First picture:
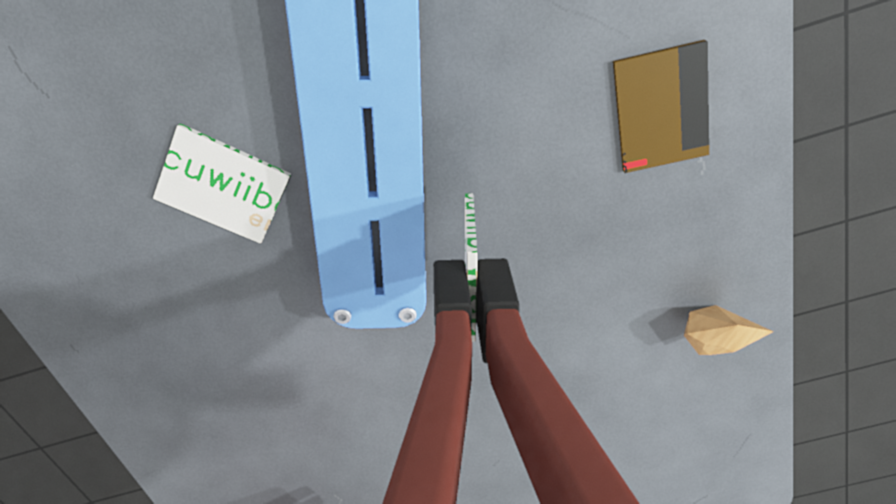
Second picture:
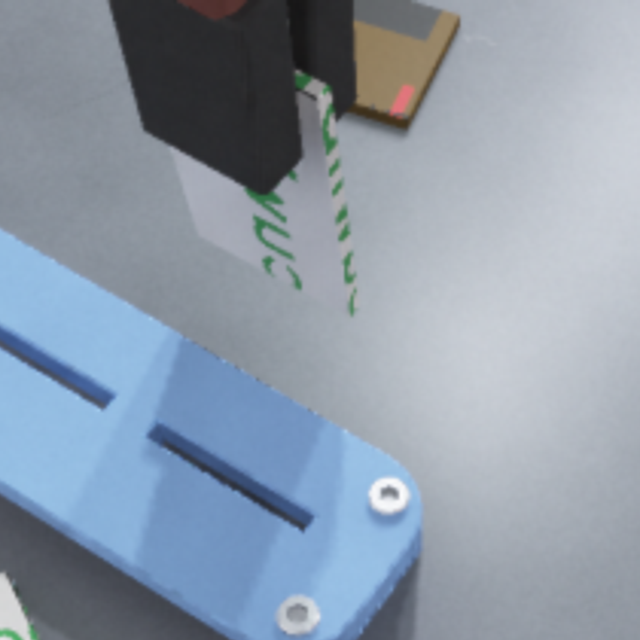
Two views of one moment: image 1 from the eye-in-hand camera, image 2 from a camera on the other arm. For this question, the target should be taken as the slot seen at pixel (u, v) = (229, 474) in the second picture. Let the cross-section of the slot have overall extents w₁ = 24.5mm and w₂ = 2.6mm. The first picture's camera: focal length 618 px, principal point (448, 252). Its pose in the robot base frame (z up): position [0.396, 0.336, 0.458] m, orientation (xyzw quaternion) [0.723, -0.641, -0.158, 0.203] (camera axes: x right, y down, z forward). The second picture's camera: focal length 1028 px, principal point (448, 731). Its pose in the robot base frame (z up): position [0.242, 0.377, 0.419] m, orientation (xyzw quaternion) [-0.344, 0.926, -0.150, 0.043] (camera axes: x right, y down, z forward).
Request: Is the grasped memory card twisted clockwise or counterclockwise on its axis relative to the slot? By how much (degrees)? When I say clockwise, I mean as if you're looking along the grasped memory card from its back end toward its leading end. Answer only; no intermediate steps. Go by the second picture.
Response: Counterclockwise, 1°
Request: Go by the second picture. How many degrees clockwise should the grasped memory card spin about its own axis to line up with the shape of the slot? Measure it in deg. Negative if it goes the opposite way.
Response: 1
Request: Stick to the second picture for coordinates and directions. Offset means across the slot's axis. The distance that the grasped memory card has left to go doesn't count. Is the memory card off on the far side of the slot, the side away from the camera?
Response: Yes
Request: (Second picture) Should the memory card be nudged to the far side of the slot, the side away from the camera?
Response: No
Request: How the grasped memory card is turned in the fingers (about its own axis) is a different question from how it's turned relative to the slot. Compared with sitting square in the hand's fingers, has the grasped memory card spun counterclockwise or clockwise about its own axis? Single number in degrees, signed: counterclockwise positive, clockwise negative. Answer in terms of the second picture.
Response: 0
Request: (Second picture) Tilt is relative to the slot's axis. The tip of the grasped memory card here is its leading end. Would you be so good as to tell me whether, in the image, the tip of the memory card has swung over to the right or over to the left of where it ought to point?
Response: It has swung 2° over to the right.
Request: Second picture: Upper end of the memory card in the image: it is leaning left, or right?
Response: left
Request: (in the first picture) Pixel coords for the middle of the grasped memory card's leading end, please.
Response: (468, 233)
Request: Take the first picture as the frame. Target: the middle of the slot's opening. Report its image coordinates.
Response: (376, 259)
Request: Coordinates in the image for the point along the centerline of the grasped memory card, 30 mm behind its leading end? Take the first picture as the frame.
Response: (471, 294)
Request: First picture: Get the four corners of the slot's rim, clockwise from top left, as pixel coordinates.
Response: (369, 221), (379, 220), (383, 295), (374, 295)
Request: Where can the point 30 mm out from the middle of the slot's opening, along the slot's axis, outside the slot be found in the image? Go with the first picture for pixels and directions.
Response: (368, 322)
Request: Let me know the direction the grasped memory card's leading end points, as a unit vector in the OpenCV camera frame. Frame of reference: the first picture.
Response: [0.01, -0.48, 0.88]
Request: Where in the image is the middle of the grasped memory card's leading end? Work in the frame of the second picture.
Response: (278, 271)
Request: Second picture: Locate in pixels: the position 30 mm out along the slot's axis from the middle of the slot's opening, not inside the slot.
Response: (174, 306)
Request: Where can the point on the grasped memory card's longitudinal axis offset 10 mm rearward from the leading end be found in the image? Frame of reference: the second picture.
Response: (264, 211)
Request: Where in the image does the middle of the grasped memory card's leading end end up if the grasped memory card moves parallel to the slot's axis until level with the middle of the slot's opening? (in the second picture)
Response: (283, 297)
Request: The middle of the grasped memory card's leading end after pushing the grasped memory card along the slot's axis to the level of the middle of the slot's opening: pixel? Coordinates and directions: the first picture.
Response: (467, 225)
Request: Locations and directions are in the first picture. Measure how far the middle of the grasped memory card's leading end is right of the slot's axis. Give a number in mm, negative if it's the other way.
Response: 25.4
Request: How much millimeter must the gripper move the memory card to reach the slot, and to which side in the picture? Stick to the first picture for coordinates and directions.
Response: 25.4 mm to the left
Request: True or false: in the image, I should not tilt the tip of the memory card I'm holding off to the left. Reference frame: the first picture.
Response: False
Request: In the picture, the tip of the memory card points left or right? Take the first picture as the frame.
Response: right
